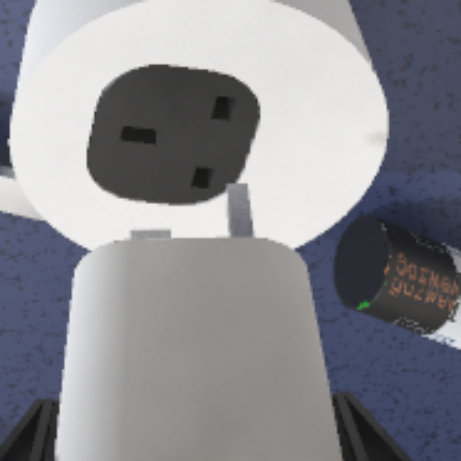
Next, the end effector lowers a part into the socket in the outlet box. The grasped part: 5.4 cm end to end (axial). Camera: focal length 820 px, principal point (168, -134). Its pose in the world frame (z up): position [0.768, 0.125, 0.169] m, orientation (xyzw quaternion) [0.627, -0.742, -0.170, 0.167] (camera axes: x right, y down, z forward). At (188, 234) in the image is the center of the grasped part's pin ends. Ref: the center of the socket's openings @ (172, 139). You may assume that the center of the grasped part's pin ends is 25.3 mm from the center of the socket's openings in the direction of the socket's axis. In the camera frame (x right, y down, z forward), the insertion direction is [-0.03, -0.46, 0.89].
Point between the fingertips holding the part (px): (194, 412)
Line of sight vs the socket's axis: 46°
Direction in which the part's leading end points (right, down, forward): [-0.01, -0.43, 0.90]
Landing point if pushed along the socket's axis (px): (181, 138)
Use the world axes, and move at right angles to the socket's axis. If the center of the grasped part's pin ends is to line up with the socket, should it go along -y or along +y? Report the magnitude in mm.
2.2 mm +y
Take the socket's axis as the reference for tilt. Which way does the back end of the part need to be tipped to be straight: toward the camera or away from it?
The back end needs to be tipped away from the camera.
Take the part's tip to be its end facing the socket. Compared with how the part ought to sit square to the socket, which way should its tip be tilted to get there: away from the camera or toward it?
Toward it
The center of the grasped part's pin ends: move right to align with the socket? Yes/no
No
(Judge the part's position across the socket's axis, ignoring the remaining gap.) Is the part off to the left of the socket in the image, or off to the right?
It's off to the right.
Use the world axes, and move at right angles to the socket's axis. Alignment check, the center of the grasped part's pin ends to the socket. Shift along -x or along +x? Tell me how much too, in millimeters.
0.3 mm +x
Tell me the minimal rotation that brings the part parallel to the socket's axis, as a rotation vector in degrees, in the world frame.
[1, -2, 0]
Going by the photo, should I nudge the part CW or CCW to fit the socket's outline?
Nudge it 12° CW.
